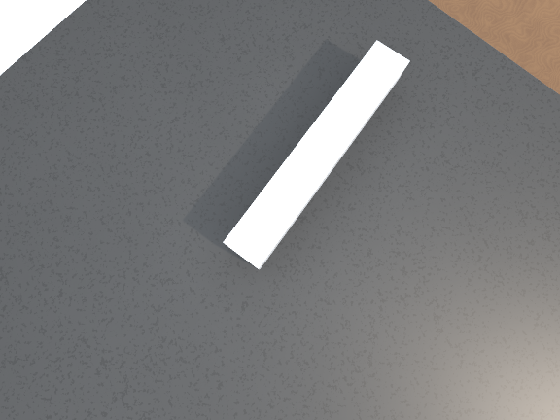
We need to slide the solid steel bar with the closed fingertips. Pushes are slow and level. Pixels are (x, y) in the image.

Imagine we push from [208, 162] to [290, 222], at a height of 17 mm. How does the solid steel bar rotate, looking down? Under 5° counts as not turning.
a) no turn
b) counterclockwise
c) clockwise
b
